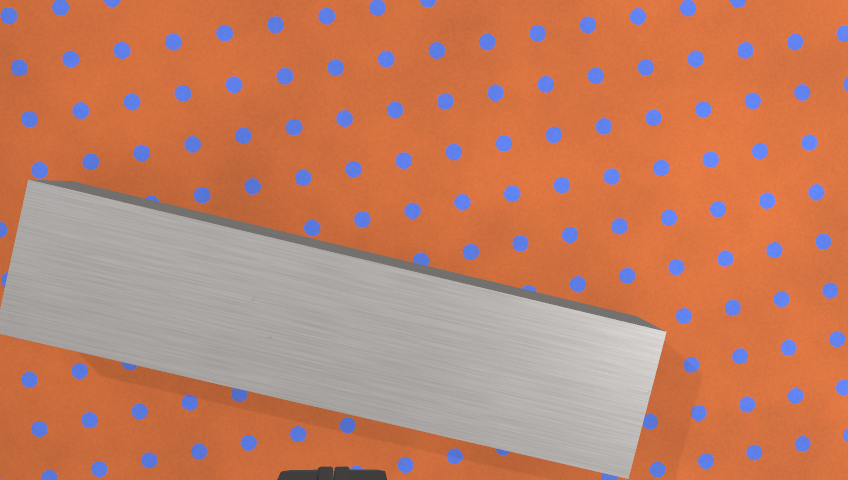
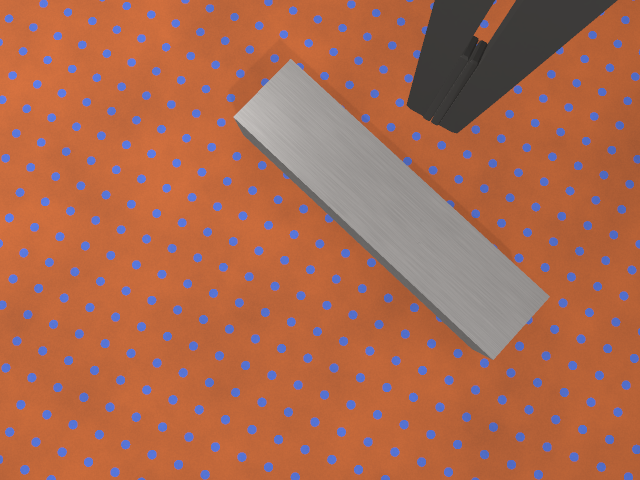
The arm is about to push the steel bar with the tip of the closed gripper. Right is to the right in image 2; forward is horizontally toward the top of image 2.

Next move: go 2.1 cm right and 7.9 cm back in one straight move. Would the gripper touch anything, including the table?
No
